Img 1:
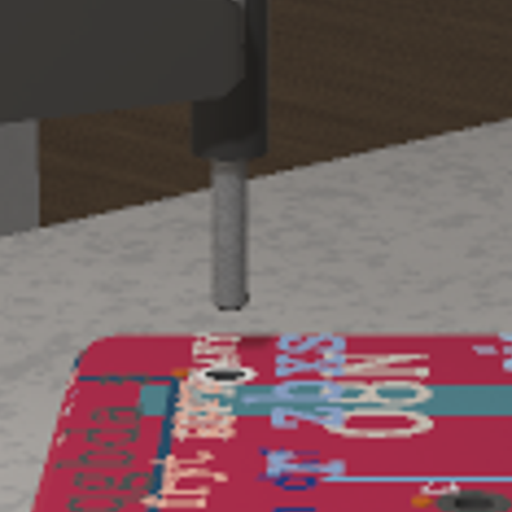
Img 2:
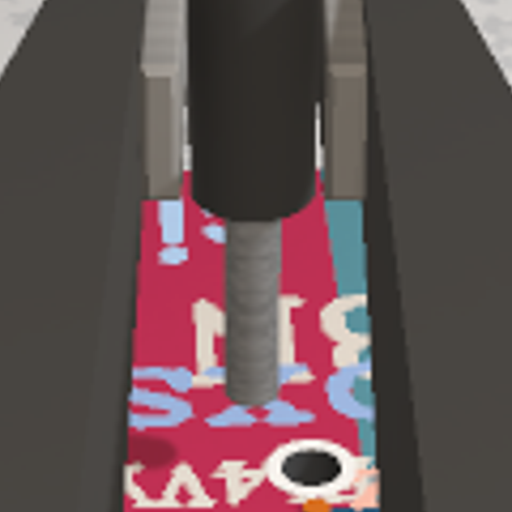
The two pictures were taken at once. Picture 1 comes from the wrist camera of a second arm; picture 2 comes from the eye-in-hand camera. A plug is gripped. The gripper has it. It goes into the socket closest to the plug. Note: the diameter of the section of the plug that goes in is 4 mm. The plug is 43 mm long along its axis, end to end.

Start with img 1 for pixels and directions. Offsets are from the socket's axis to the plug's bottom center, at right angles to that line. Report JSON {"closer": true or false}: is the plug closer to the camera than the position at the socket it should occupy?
{"closer": false}

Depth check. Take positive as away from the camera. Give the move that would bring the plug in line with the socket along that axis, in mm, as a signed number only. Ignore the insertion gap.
-4
